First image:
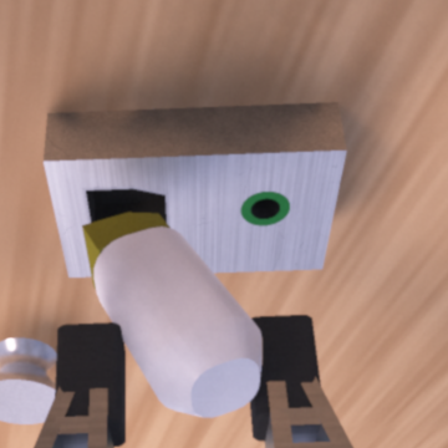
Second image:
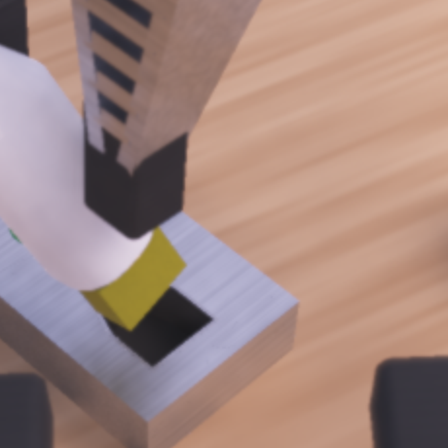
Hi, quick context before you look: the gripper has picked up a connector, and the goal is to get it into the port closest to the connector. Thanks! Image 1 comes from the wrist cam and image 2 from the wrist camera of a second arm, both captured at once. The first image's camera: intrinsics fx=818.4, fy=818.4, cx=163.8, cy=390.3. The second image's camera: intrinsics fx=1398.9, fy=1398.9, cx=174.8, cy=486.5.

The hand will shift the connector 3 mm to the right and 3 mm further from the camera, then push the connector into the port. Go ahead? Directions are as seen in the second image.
No. Swing the connector's tail end 28.0 degrees to the right and 4.2 degrees nearer to the camera, pivoting on its leading end. Then make that move, and push it straight in.
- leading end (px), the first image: [124, 245]
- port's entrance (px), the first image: [128, 213]
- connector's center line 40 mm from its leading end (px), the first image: [211, 367]
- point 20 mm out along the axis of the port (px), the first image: [126, 294]
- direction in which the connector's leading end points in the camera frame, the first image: [-0.37, -0.60, 0.71]
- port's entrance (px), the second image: [150, 316]
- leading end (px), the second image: [130, 284]
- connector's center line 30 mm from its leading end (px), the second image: [25, 149]
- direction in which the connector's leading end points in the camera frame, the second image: [0.46, 0.51, 0.72]
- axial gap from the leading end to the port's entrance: 12 mm
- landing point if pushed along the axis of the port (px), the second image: [131, 332]
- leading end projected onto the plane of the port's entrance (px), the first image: [125, 198]

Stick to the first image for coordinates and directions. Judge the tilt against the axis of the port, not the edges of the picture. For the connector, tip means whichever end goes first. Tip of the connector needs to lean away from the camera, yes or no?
No

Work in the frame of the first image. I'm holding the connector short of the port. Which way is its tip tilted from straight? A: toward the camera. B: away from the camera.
B
